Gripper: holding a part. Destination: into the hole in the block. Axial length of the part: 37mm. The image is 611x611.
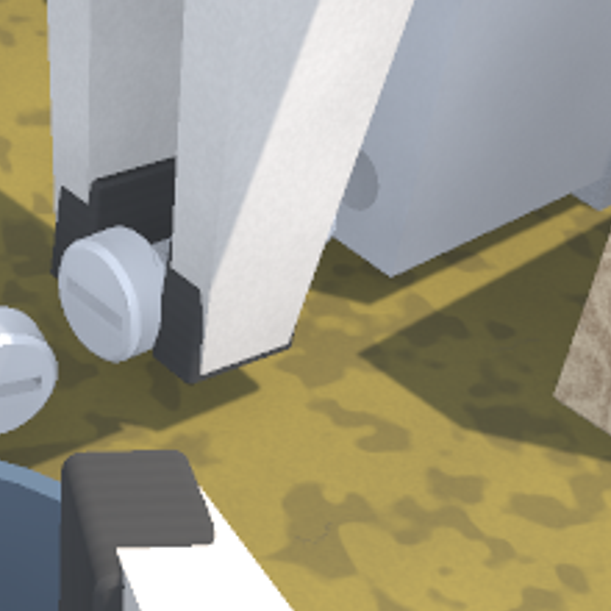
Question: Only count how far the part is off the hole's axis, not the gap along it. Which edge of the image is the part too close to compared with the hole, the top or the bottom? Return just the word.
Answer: bottom
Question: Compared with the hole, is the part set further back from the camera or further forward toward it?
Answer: Further back
